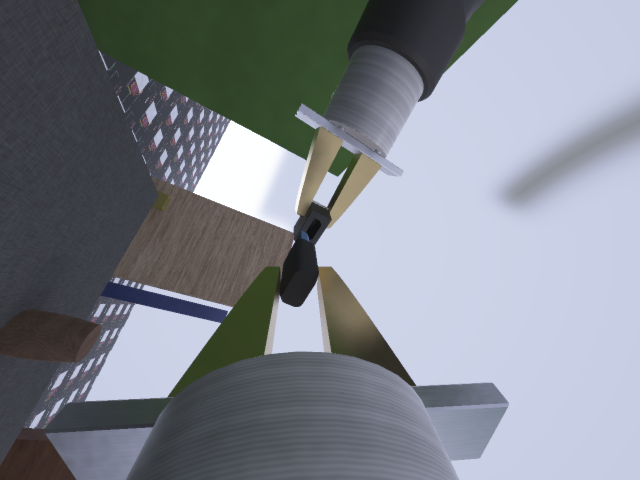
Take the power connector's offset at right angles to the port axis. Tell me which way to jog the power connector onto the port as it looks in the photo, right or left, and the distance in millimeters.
Right, 11.2 millimeters
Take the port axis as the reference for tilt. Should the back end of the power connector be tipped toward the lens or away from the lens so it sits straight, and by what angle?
Away from the lens, 10°
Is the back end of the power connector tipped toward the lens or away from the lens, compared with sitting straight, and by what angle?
Toward the lens, 10°
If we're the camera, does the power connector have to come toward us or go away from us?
away from us
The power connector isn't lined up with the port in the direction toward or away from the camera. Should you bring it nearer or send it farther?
Farther
